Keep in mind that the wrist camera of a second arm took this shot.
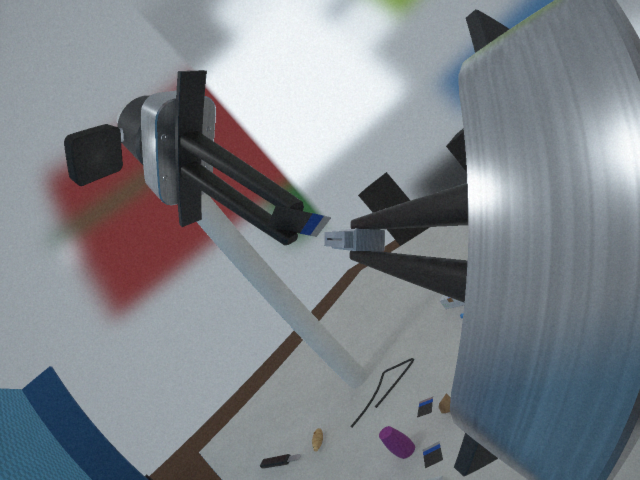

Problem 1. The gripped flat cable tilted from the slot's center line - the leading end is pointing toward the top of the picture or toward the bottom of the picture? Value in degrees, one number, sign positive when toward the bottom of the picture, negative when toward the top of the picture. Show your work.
Leading end at (323, 227)
20 mm back along its center line: (287, 220)
If it were straight, that would be at (287, 226)
The difference has a component of 6.0 px toward the top of the picture
At about 1.92 px/mm, that's 6.0 / 1.92 = 3.1 mm
Its rear end leans asin(3.1 / 20) = 9° that way, so its leading end points toward the bottom of the picture
Answer: +9
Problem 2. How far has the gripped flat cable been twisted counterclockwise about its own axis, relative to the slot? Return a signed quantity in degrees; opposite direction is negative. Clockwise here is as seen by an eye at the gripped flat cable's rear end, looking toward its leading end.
+26
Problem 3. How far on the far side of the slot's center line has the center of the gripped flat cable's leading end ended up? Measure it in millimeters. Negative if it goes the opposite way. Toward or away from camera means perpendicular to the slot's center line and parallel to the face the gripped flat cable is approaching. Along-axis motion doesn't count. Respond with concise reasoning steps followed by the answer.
Leading end at (323, 227), slot at (333, 239)
Gap along the axis ≈ 7.3 mm
Pushed straight in, it lands at (336, 228)
Its miss has a component of 2.2 px to the near side
Scale that way ≈ 0.67 px/mm
Offset = 2.2 / 0.67 = 3.3 mm
Answer: -3.3
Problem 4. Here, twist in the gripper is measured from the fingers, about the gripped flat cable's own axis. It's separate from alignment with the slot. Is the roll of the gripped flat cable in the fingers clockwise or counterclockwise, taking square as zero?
Clockwise
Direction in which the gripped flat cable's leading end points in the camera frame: [0.94, 0.18, 0.29]
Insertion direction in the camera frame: [0.95, 0.02, 0.33]
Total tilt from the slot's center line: 9°
